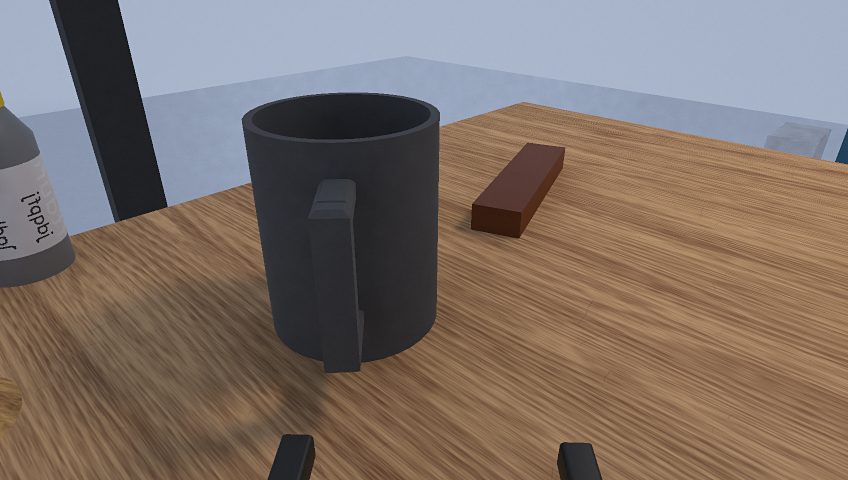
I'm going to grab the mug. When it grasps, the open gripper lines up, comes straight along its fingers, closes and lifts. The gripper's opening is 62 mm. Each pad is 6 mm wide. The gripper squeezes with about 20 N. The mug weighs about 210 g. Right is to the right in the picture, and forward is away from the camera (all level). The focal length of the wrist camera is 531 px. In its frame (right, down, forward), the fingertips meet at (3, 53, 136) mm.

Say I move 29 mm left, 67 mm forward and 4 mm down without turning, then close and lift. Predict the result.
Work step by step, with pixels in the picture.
Open fingertips: (271, 306) and (437, 310)
Their height above the table: 29 mm
Way in: clear.
The fingers overlap it by 25 mm from their tips.
Width at the pads: 12 mm
Once gripped, the pads press on it head-on.
Weight: about 210 g
Center of mass: (350, 240)
The pads can hold that.
Answer: It's held firmly, and lifts cleanly.

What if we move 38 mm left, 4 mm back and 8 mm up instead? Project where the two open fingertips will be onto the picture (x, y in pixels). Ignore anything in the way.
(154, 435) and (408, 443)

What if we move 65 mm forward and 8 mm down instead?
(348, 320) and (515, 324)

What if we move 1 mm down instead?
(315, 448) and (557, 455)

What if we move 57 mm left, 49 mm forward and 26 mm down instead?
(187, 386) and (359, 390)
